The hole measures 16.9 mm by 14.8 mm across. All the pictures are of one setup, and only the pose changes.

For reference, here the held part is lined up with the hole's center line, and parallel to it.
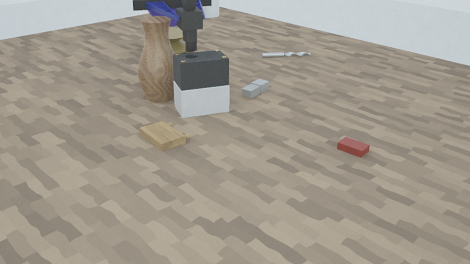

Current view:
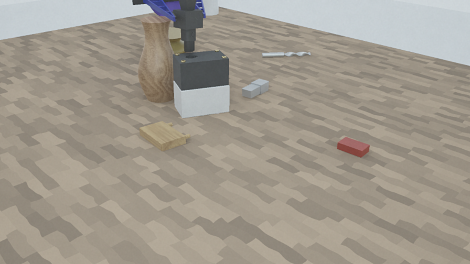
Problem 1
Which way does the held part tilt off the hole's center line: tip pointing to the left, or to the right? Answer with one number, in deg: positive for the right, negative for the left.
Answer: -0.4
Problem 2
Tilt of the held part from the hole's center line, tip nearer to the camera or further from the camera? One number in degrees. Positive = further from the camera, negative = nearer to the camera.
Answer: -6.3
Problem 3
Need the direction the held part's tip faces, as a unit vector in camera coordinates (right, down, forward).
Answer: [-0.01, 0.94, 0.35]

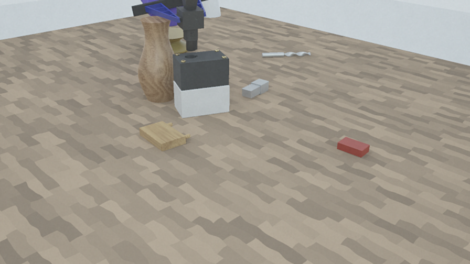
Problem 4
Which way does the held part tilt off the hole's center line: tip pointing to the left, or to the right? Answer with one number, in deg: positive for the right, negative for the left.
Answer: -0.2
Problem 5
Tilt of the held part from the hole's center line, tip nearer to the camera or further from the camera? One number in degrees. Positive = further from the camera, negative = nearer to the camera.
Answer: 1.6
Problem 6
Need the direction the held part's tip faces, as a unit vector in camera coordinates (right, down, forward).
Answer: [-0.02, 0.88, 0.47]

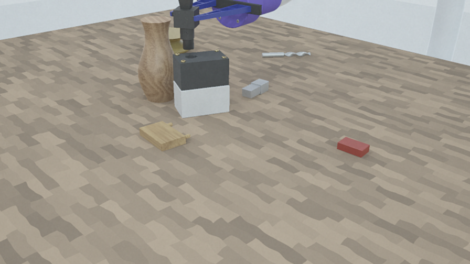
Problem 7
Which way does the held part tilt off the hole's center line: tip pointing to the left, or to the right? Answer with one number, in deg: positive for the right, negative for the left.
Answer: 0.0
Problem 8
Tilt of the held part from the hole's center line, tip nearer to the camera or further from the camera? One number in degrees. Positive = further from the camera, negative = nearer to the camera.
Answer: 0.0
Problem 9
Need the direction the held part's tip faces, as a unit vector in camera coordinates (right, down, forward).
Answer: [-0.01, 0.89, 0.45]

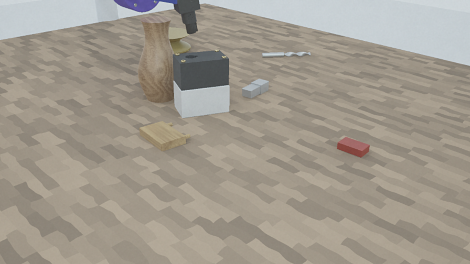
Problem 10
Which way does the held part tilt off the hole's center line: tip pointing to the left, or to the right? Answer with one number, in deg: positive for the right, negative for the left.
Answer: 8.7
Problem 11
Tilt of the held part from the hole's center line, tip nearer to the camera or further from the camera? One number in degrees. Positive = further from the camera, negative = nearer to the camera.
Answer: 3.3
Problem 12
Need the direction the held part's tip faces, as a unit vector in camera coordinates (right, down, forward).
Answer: [0.13, 0.85, 0.51]

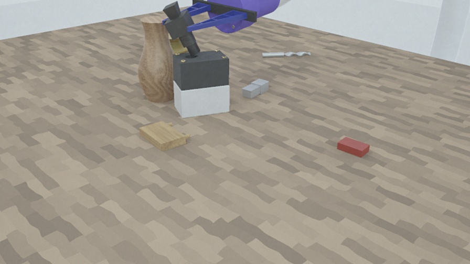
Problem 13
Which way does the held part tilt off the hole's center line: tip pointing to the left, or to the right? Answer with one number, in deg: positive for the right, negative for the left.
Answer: 25.1
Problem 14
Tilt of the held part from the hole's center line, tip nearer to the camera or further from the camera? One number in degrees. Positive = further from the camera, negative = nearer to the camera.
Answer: 0.2
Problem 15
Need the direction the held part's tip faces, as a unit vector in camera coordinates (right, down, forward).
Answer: [0.41, 0.80, 0.44]

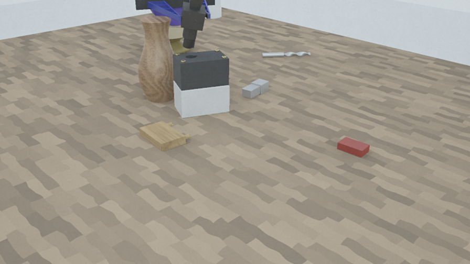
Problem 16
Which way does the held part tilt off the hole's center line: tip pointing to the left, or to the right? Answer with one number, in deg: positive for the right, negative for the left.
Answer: -11.1
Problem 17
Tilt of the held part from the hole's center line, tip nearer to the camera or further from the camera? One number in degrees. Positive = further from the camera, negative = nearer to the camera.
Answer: 10.3
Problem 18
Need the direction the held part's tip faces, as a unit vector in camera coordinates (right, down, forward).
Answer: [-0.22, 0.79, 0.57]

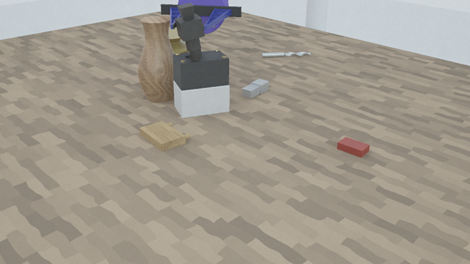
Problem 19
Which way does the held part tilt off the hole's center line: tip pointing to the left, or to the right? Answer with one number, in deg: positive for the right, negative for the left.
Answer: 9.1
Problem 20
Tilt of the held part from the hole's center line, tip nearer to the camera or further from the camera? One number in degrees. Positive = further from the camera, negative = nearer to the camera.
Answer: 2.3
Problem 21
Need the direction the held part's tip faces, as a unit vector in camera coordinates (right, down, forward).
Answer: [0.14, 0.86, 0.49]
